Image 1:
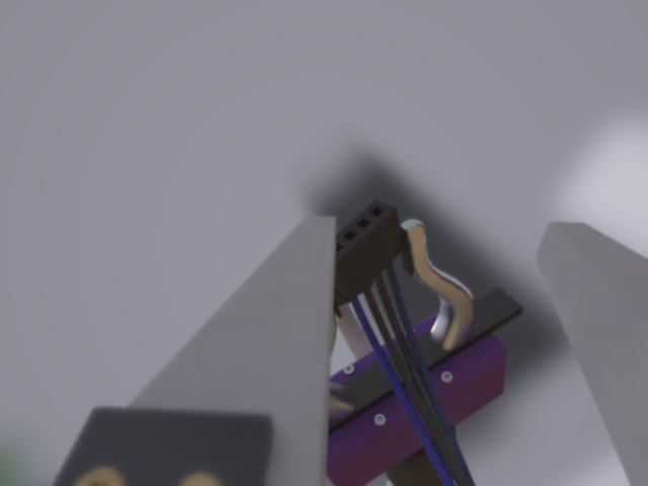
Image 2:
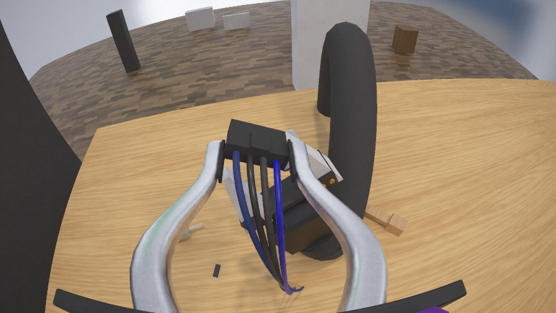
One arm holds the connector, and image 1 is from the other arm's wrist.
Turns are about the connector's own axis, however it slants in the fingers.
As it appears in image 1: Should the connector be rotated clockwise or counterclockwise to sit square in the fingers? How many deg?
clockwise, 17°

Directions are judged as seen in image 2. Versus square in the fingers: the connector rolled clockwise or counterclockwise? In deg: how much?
clockwise, 17°

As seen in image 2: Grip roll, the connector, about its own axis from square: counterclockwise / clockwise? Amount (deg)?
clockwise, 17°
